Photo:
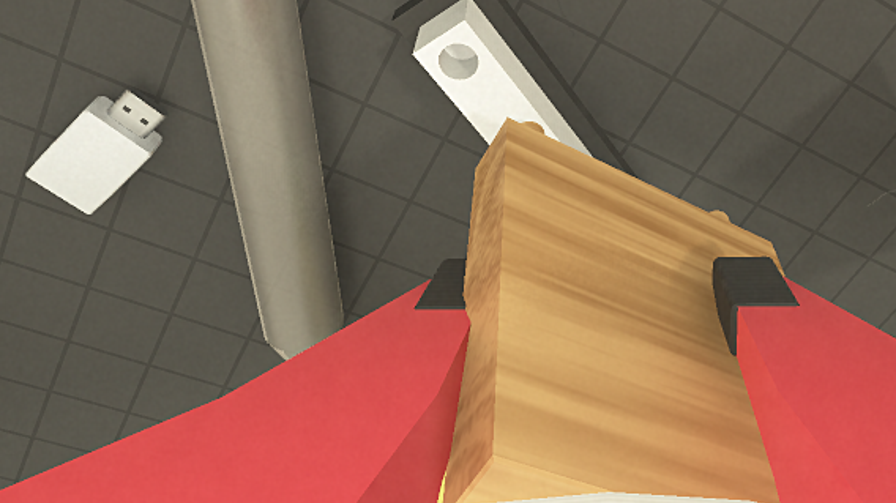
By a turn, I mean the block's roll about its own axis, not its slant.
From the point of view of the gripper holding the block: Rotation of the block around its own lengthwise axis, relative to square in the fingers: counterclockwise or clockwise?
Clockwise
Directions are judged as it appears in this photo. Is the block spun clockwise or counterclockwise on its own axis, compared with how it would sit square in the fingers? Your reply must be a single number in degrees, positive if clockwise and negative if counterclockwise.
32
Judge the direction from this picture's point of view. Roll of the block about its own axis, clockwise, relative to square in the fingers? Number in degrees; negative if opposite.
32
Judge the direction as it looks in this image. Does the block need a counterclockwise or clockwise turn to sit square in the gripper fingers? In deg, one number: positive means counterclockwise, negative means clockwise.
32
